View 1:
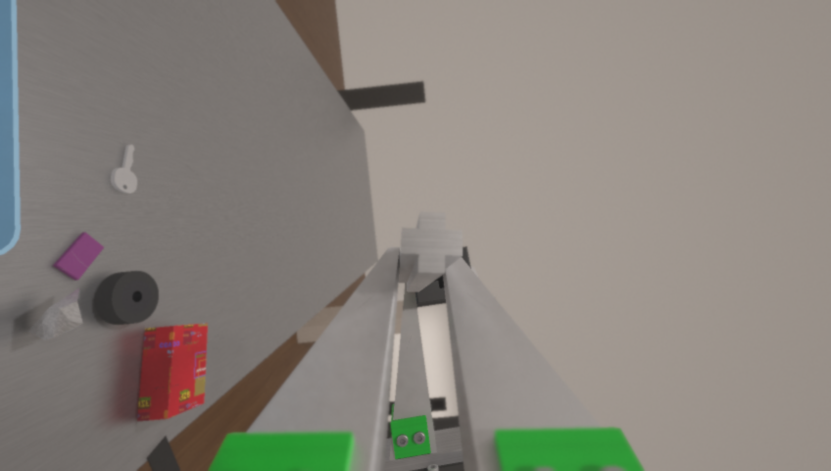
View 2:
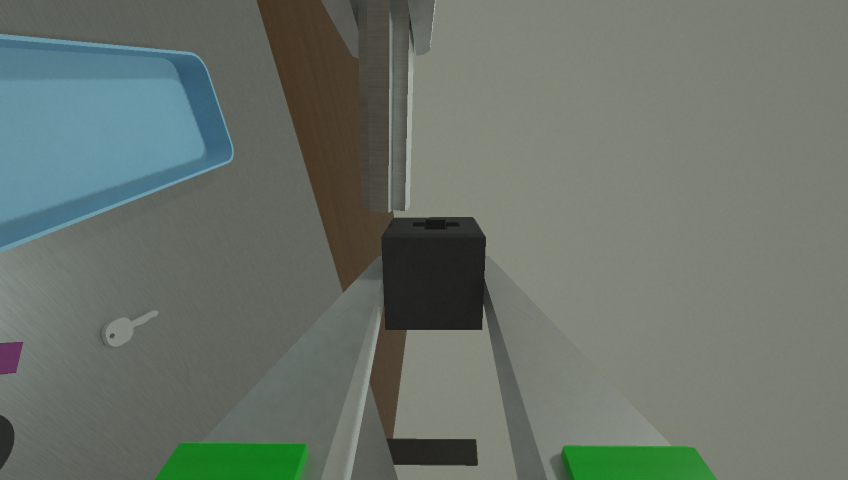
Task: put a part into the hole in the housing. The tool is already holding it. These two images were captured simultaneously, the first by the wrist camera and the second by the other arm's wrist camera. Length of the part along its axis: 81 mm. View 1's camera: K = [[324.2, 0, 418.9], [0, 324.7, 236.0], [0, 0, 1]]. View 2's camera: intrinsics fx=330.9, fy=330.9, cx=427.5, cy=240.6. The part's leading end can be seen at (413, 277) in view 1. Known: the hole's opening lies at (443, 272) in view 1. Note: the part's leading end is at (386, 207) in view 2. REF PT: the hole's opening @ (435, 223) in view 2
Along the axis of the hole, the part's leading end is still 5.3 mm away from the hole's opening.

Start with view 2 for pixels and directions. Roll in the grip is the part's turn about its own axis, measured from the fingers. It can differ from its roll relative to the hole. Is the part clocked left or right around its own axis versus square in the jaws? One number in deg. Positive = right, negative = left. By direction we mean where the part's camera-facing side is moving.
-3
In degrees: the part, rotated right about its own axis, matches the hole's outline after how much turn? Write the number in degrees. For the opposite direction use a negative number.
10
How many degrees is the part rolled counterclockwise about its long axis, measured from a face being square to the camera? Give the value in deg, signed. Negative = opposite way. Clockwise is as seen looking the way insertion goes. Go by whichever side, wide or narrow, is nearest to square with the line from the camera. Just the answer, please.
-17
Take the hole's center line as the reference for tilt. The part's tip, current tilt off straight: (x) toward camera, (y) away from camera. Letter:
y
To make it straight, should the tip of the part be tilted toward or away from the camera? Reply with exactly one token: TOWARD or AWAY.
TOWARD
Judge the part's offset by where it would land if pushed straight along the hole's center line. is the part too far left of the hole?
yes
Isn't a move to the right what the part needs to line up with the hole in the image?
Yes
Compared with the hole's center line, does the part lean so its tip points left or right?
left
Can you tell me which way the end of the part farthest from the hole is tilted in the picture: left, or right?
Right
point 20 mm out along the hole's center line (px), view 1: (447, 265)
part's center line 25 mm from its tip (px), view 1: (416, 271)
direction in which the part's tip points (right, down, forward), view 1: [-0.07, 0.22, 0.97]
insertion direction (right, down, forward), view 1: [-0.01, 0.26, 0.97]
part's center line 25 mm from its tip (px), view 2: (386, 119)
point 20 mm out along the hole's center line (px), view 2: (435, 156)
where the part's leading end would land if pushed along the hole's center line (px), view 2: (386, 224)
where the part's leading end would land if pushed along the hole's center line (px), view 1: (413, 278)
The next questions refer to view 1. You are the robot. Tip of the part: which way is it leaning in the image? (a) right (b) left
b
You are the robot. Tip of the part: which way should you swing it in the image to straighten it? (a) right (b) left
a
